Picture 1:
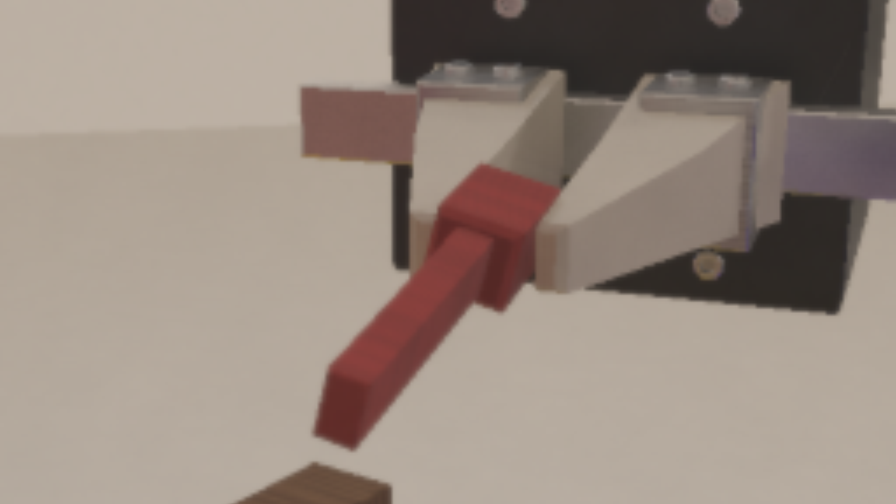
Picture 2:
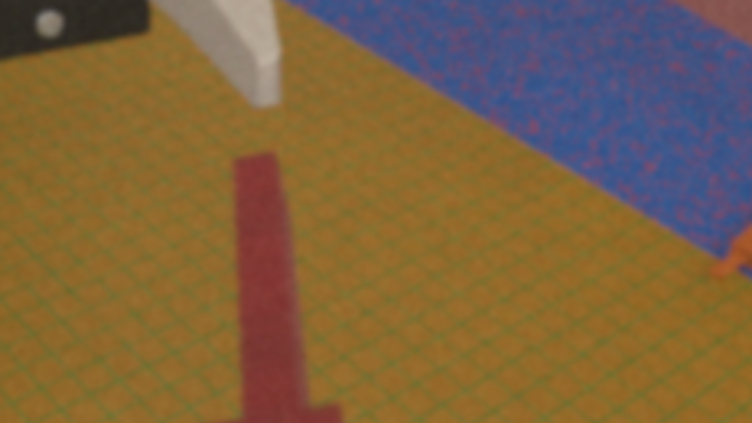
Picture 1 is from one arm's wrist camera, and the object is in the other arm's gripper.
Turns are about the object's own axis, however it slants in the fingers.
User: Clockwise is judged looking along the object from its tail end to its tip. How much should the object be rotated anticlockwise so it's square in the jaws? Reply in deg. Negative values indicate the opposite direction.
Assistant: -15

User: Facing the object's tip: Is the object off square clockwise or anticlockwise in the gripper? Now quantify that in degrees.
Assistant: 15° clockwise
